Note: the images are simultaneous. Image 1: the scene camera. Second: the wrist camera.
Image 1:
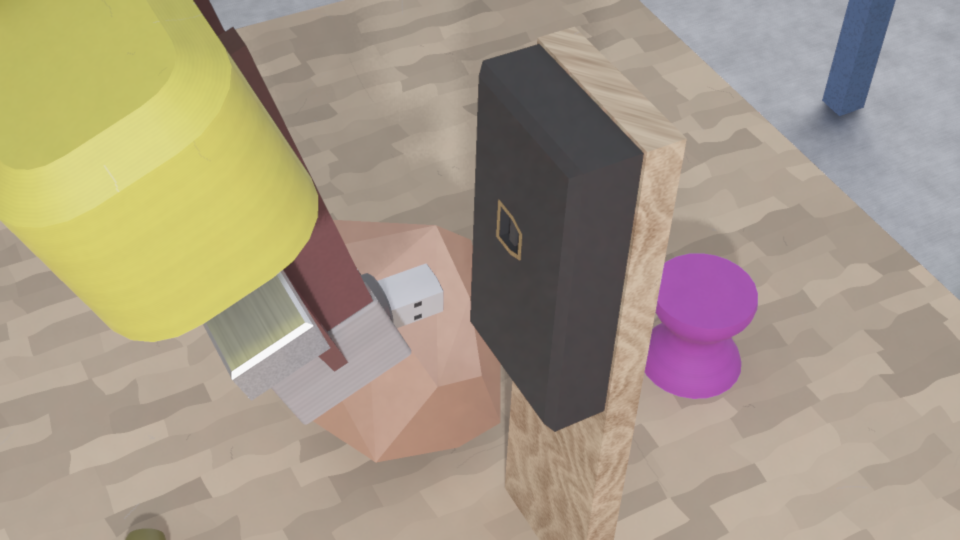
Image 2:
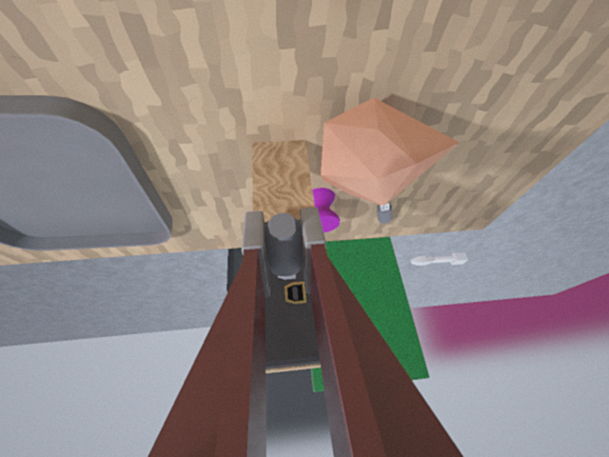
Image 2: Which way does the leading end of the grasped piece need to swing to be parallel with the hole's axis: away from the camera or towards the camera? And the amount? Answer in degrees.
0.0 degrees
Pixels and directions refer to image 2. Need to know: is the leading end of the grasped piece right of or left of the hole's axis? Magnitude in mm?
3.8 mm left
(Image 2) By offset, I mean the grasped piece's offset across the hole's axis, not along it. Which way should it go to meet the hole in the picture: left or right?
Right
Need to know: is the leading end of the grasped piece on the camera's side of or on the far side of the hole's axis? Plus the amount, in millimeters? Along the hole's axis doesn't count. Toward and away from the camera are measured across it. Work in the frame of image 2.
4.2 mm to the far side
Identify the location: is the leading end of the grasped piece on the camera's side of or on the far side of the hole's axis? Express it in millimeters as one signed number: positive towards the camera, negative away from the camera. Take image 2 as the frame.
-4.2
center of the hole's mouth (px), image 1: [509, 232]
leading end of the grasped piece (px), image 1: [435, 289]
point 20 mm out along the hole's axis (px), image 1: [420, 264]
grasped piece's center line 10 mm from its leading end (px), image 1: [389, 305]
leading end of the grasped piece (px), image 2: [286, 270]
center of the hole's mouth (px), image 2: [295, 292]
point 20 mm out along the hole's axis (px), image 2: [295, 278]
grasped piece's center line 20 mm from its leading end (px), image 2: [284, 250]
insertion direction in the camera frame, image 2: [-0.03, 0.50, 0.86]
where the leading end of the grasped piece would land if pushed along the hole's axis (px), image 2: [287, 284]
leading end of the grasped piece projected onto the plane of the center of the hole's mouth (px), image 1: [517, 259]
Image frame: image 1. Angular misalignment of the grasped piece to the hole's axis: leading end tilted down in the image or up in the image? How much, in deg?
0.0 degrees
